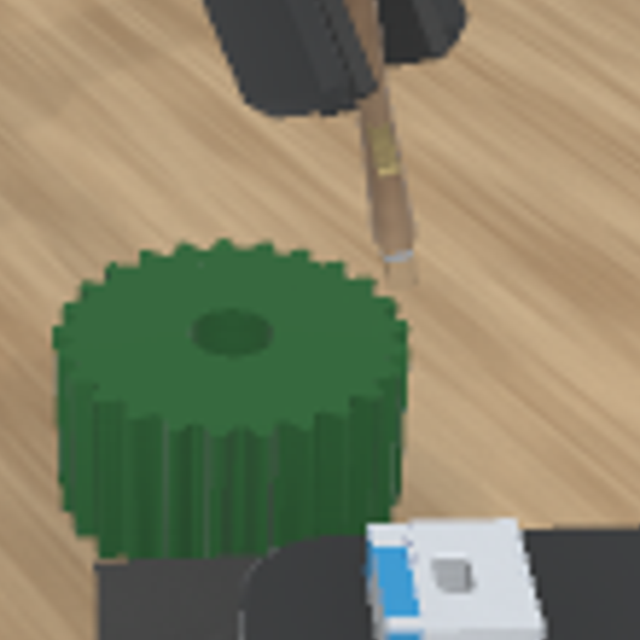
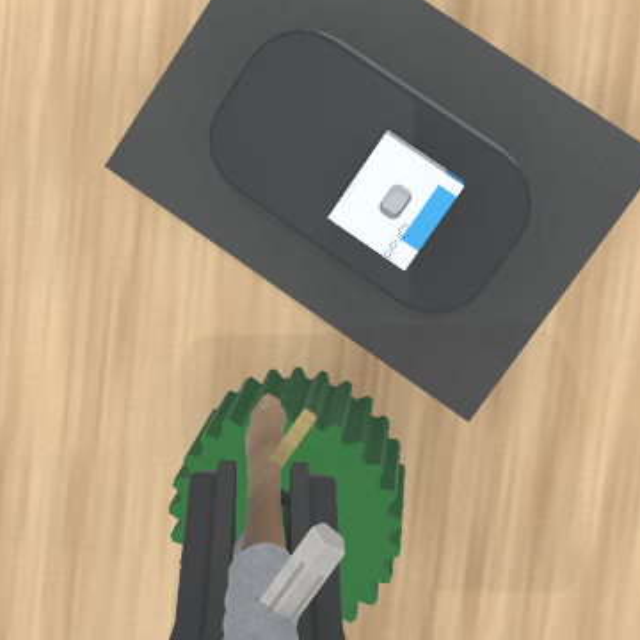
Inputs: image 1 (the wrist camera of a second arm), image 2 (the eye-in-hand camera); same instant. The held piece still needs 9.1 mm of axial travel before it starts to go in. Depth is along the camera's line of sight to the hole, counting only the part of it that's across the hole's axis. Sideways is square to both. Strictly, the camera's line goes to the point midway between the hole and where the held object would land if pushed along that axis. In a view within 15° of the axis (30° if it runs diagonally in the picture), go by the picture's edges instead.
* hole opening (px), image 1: [453, 573]
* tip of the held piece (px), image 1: [401, 278]
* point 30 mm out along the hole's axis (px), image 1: [481, 266]
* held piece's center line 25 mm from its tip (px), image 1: [361, 31]
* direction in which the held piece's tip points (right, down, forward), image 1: [0.17, 0.76, 0.63]
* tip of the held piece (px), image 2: [265, 408]
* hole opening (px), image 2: [395, 202]
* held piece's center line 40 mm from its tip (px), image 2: [260, 613]
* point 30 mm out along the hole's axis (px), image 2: [384, 246]
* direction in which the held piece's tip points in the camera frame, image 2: [0.01, -0.18, 0.98]
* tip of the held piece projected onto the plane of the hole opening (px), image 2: [276, 385]
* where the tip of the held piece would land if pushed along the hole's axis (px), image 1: [396, 361]
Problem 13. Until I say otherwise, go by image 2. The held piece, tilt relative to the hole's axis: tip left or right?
left
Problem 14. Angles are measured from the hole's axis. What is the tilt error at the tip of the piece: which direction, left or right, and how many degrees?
Left, 10.5°
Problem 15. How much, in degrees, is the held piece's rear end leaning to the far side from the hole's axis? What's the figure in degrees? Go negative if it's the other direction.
3.0
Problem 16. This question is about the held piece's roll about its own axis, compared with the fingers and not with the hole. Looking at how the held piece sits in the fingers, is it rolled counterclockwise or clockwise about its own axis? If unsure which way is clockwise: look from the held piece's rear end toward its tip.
clockwise
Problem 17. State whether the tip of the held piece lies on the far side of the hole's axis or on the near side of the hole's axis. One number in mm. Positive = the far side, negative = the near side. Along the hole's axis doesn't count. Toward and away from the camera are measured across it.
30.8
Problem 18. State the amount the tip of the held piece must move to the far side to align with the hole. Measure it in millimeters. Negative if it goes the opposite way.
-30.8
